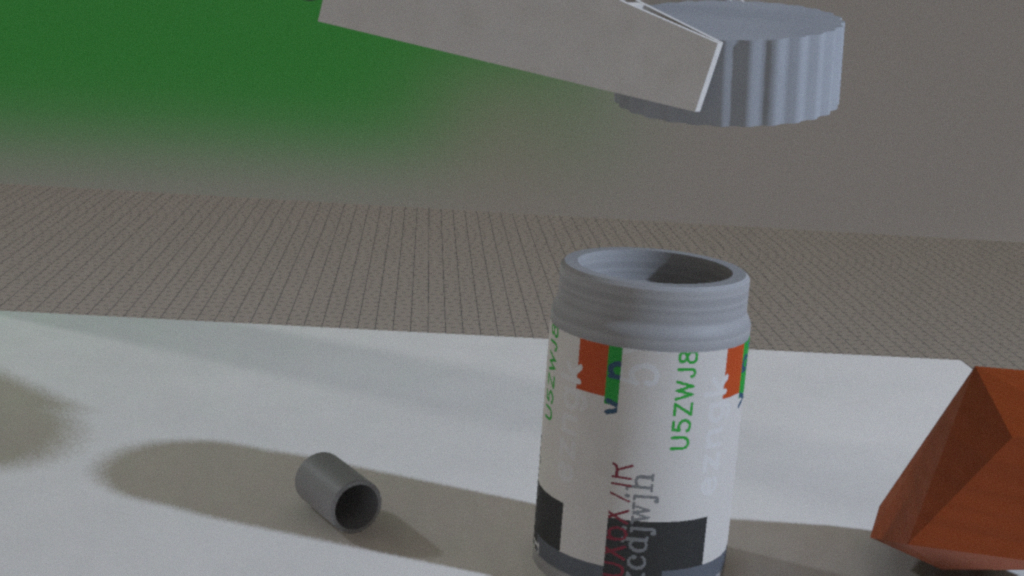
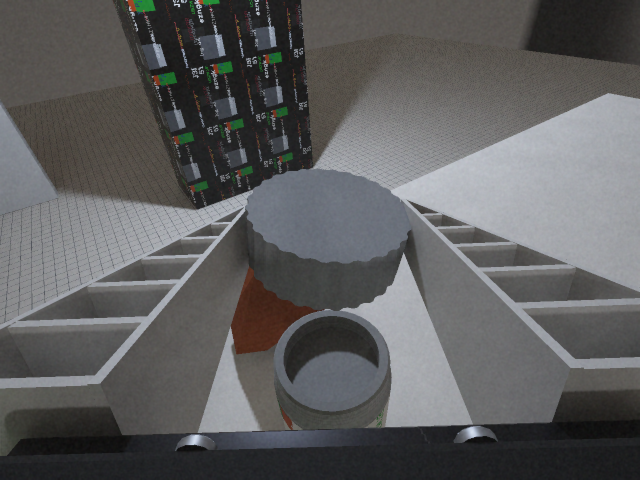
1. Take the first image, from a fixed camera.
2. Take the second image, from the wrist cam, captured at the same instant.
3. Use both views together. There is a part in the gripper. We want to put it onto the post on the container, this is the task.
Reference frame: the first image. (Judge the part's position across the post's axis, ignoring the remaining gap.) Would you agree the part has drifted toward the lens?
Yes

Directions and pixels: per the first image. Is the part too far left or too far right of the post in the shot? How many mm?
Right, 14.8 mm

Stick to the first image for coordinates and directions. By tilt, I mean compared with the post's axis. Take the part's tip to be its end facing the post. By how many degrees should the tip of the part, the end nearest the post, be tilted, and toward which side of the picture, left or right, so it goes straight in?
3° to the left

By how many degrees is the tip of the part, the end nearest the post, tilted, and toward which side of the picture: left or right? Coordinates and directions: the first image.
3° to the right

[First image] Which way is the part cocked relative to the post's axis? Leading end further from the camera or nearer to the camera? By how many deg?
8° further

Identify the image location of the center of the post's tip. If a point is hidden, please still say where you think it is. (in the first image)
[655, 265]

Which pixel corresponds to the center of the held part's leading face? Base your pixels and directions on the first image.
[725, 99]

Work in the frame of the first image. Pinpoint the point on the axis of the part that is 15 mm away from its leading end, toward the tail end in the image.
[727, 44]

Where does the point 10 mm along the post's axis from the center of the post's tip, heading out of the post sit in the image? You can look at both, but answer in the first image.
[658, 231]

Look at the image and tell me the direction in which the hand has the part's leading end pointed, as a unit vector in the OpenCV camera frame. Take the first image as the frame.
[0.01, 0.94, 0.35]

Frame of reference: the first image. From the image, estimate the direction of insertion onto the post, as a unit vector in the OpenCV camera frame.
[-0.07, 0.97, 0.23]

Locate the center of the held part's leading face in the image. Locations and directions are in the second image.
[323, 252]

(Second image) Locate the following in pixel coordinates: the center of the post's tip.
[331, 354]

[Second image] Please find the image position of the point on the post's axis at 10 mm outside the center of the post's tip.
[330, 341]

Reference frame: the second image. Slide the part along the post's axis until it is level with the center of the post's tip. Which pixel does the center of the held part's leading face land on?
[327, 326]

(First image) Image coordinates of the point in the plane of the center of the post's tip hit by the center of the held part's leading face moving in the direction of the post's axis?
[707, 274]
